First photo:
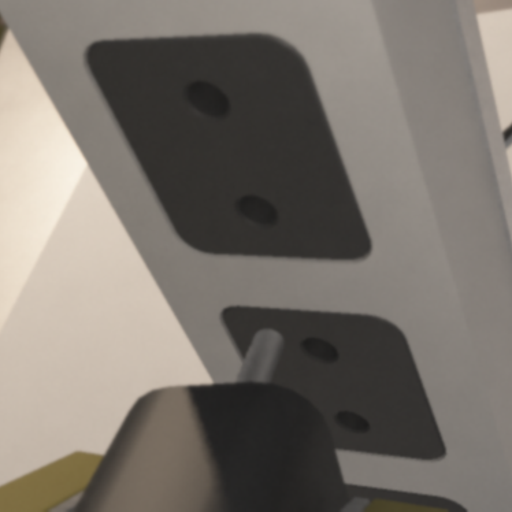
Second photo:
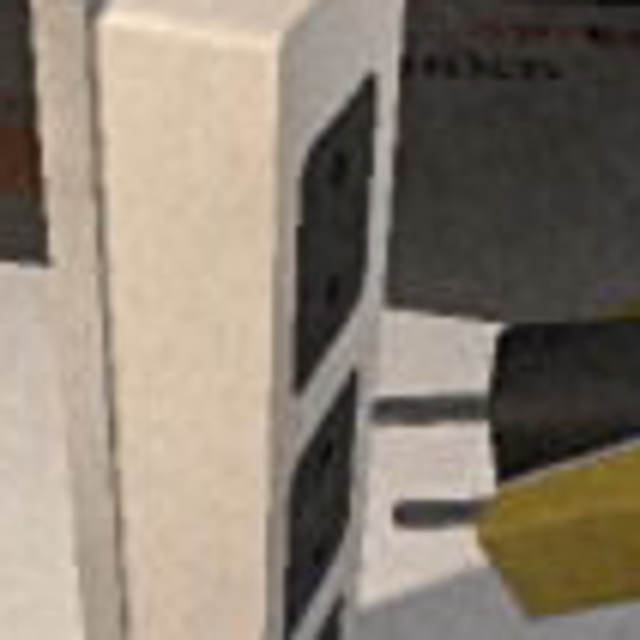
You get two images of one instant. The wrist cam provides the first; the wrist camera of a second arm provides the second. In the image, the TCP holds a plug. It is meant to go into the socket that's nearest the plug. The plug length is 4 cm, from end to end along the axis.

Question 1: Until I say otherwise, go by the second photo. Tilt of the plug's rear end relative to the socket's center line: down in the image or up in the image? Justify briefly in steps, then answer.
Tip at (385, 465)
20 mm back along its center line: (520, 459)
If it were straight, that would be at (515, 501)
The difference has a component of 41.5 px up in the image
At about 6.99 px/mm, that's 41.5 / 6.99 = 5.9 mm
Its rear end leans asin(5.9 / 20) = 17° that way, so its tip points down in the image
So: up
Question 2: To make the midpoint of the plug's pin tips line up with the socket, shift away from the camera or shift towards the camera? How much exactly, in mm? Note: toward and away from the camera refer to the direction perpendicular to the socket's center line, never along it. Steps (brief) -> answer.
The second photo: tip at (385, 465), socket at (321, 508)
The first photo: tip at (285, 392), socket at (336, 387)
Let g be the gap along the axis, d the offset away from the second photo's camera, and s the offset downward in the second photo
s ≈ -8.7 mm
In the second photo it looks 7.4 mm out along the axis: 0.97 g + 0.23 d = 7.4
In the first photo it looks -6.6 mm across the axis (right is positive): 0.97 d - 0.25 s = -6.6
Solving: g = 9.8 mm, d = -9.0 mm
So: 9.0 mm away
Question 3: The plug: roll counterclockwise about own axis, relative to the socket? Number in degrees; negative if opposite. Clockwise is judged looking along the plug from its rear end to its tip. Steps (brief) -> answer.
Across its tip, its midline runs from (372, 401) to (397, 526)
Matched to the socket, that would run from (372, 401) to (397, 526)
So it's rolled about 0°
So: 0
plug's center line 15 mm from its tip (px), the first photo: (257, 471)
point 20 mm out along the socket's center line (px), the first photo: (292, 505)
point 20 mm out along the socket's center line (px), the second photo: (444, 543)
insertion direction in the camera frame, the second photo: [-0.92, -0.25, 0.30]
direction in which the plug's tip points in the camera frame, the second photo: [-0.95, 0.05, 0.31]
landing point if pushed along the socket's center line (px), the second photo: (323, 449)
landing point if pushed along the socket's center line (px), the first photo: (308, 337)
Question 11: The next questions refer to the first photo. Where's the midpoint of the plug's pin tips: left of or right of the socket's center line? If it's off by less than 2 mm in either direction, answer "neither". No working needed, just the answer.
left
